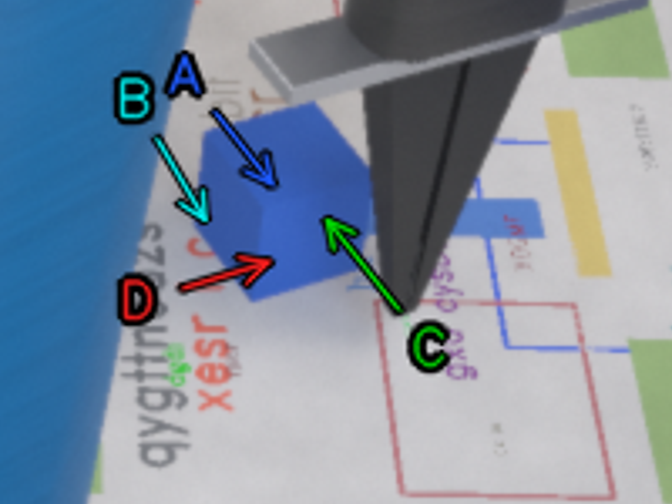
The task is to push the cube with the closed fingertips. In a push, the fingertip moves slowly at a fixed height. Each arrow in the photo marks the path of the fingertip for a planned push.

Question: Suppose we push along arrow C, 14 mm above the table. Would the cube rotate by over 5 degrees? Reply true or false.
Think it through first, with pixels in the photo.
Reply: The push goes from [399, 309] to [327, 220].
In the photo, it goes mostly up.
The center of mass is at [282, 201]. Projected to the push's height, it's at [281, 209].
The push's line passes right of the center of mass.
Pushing up, right of the center of mass, turns it counterclockwise.
Answer: true
